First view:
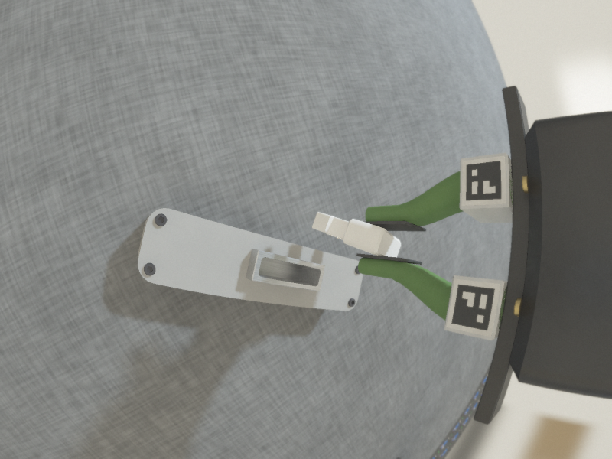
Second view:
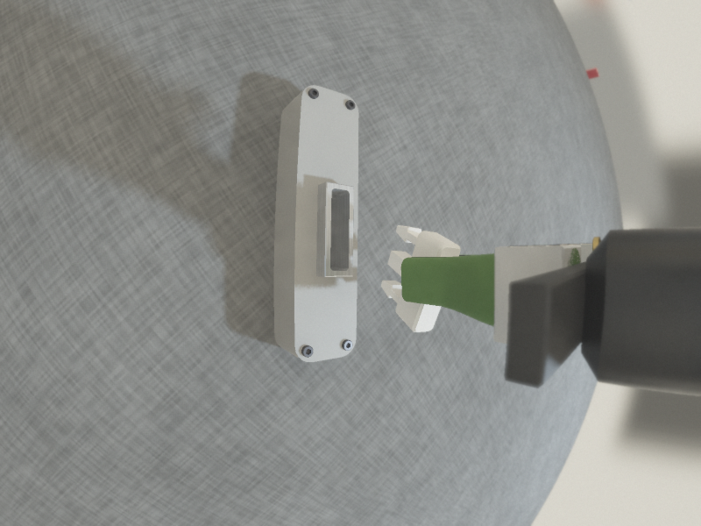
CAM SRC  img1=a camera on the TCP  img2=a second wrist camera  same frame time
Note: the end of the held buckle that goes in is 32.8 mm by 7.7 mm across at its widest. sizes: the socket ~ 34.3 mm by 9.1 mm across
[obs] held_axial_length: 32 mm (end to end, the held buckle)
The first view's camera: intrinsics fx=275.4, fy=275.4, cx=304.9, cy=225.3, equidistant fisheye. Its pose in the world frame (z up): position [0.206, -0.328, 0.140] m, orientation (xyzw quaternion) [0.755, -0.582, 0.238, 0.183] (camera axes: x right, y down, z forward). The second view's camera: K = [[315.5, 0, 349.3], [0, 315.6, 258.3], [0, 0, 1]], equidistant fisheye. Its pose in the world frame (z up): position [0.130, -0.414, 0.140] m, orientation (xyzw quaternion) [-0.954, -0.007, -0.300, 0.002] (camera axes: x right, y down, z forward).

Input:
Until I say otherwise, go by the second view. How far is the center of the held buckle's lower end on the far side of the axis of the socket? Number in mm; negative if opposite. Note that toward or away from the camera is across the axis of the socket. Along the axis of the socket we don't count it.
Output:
+24.5

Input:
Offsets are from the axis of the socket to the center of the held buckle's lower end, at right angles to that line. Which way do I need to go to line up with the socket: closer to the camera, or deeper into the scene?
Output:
Closer to the camera.

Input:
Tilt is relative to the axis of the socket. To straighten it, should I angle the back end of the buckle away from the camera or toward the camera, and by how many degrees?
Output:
Away from the camera, 14 degrees

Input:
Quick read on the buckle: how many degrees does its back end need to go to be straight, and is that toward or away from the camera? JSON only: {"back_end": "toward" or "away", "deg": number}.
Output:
{"back_end": "away", "deg": 14}

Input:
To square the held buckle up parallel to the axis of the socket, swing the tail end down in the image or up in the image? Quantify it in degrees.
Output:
22° up

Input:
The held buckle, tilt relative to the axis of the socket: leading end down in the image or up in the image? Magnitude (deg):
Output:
22° up

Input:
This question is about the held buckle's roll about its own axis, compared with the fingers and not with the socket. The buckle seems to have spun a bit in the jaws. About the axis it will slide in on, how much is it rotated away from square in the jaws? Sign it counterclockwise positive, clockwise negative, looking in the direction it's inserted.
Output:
-2°

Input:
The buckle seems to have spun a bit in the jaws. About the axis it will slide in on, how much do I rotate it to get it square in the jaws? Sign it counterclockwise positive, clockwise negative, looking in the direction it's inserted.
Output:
2°

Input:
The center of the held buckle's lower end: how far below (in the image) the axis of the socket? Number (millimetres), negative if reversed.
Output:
+13.4

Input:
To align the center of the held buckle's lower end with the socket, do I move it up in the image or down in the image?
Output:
up

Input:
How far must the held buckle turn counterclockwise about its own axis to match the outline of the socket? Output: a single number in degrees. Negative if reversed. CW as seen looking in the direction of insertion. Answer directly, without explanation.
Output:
0
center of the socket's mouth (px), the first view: (291, 272)
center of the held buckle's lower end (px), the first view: (329, 226)
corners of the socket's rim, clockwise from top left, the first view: (262, 256), (321, 269), (317, 286), (257, 276)
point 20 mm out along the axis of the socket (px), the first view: (317, 279)
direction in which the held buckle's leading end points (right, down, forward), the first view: [-0.79, -0.28, 0.54]
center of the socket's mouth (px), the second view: (340, 229)
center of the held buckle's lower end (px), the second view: (396, 257)
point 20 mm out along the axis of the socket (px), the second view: (370, 225)
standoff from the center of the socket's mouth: 6.6 mm
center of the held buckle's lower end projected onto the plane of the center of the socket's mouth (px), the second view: (386, 257)
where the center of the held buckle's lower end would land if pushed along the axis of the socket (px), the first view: (320, 226)

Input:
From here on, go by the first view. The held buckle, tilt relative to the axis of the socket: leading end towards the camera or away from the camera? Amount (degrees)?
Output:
23° towards

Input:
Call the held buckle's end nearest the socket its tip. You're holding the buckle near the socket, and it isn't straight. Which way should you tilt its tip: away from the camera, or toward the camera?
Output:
away
